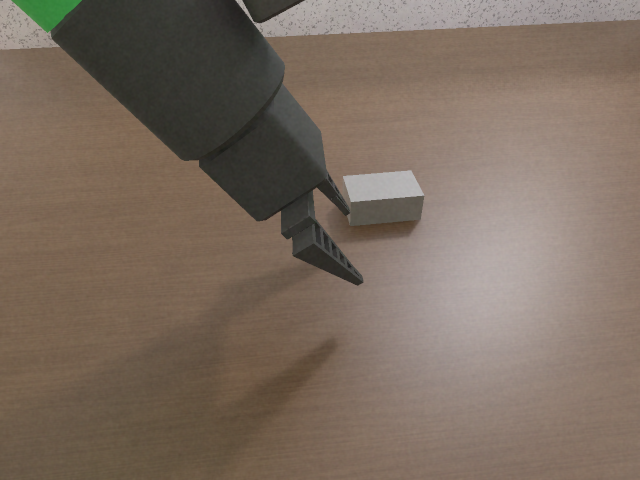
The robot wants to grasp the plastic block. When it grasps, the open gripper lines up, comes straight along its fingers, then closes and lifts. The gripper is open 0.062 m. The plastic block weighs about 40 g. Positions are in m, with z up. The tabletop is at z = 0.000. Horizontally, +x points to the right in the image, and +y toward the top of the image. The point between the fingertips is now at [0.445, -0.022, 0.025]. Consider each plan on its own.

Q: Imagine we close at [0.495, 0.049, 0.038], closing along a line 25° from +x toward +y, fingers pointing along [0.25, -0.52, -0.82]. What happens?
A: The fingers miss it, and close on air.

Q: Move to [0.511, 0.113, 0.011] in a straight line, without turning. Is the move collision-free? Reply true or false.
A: false

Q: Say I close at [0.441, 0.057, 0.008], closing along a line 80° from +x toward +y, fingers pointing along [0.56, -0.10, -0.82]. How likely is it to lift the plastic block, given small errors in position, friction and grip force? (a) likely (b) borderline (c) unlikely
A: c

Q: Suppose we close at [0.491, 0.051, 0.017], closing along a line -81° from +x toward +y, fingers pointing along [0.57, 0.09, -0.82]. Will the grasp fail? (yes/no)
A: no

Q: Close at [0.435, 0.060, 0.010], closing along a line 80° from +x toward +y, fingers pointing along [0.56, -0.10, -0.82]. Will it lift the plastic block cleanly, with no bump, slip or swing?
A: No

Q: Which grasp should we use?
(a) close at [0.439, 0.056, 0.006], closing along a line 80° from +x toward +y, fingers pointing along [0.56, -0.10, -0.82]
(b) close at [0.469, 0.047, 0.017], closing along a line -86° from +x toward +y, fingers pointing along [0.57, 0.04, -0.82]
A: (b)

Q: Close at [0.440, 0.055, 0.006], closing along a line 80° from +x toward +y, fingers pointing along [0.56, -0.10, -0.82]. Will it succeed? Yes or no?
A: No

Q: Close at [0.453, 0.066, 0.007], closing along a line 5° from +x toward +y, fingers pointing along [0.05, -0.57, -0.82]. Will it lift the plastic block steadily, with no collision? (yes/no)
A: no

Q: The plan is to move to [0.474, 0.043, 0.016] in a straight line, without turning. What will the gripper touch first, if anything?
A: The plastic block

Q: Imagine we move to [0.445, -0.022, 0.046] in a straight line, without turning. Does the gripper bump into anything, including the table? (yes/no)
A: no

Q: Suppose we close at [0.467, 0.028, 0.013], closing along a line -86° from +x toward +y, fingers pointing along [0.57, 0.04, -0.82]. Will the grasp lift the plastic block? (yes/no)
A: no

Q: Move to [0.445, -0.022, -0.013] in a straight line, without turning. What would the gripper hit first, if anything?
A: The table

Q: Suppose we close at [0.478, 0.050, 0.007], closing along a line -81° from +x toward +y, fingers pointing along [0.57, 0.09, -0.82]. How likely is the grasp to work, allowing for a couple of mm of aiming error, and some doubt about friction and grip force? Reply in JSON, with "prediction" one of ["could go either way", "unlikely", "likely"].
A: {"prediction": "likely"}
